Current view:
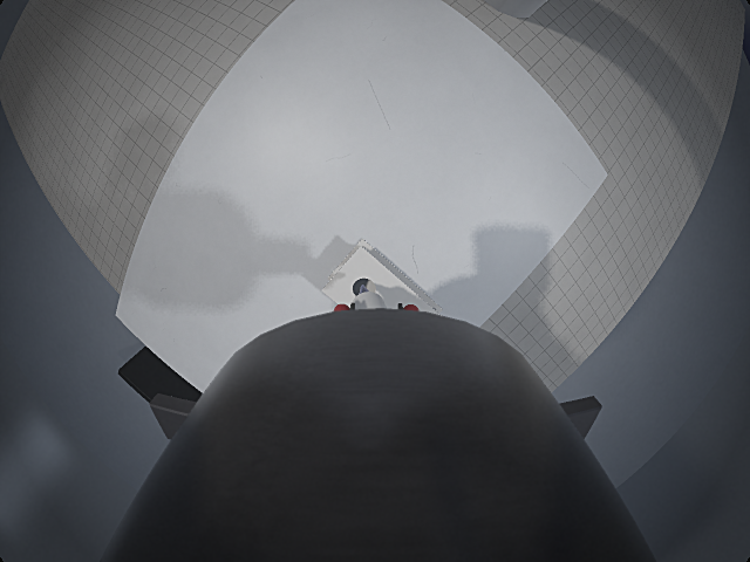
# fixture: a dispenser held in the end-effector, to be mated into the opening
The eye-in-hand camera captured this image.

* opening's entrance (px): [364, 289]
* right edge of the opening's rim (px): [375, 290]
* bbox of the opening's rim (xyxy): [352, 278, 375, 300]
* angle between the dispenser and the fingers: 9°
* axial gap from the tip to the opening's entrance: 18.0 mm
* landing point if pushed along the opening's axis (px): [363, 277]
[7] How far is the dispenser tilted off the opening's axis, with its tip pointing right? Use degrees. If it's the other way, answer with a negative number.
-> -9
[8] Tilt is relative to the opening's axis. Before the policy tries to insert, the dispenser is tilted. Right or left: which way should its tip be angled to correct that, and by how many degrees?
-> Right, 9 degrees
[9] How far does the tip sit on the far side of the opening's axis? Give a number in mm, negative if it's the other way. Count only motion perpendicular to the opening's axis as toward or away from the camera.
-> -8.5
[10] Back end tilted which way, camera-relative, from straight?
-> Away from the camera.
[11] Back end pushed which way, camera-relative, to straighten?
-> Toward the camera.
